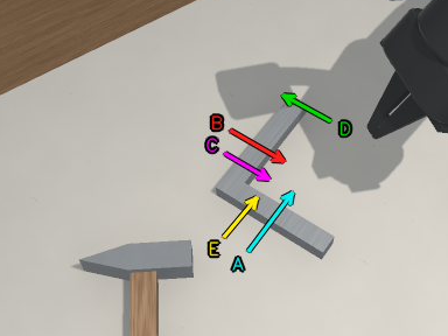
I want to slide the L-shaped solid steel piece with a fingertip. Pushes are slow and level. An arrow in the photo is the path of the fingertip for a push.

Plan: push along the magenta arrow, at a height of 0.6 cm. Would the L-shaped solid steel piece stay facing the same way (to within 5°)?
Yes
